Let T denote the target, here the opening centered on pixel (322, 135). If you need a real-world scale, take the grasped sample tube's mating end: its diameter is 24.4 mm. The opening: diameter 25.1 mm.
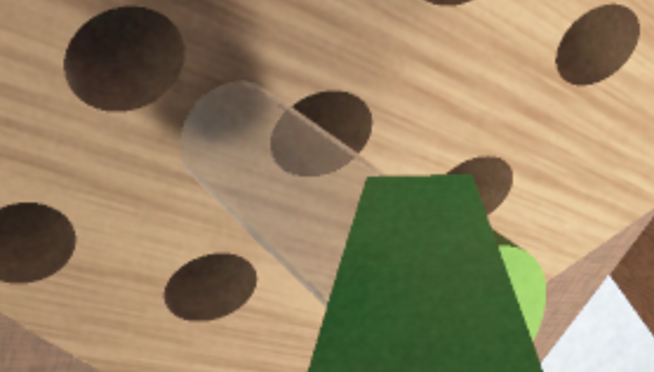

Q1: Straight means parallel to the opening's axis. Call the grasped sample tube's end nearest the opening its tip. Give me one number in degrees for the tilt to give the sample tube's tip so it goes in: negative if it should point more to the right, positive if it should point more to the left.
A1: -16°

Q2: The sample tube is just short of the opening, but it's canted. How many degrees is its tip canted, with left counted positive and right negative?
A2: +16°

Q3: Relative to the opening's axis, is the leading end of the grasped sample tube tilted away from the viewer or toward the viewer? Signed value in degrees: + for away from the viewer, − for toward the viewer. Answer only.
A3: 9

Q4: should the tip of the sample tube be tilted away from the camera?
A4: no

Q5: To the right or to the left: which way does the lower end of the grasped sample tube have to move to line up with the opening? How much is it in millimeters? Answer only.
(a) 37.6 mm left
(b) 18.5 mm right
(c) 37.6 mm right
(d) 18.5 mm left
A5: b

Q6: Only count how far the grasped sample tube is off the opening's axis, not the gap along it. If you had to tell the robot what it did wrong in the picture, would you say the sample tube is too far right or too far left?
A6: I'd say it's too far left.

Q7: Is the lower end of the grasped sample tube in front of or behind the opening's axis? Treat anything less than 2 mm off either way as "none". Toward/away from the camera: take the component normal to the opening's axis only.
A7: in front

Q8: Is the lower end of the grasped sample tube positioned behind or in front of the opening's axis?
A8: in front
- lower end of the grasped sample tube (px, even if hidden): (230, 134)
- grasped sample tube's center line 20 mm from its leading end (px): (273, 170)
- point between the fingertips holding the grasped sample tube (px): (421, 268)
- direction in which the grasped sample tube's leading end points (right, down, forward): [-0.64, -0.44, 0.63]
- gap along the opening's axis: 5.1 mm
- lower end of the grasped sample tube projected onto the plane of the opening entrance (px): (225, 120)
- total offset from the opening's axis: 24.6 mm
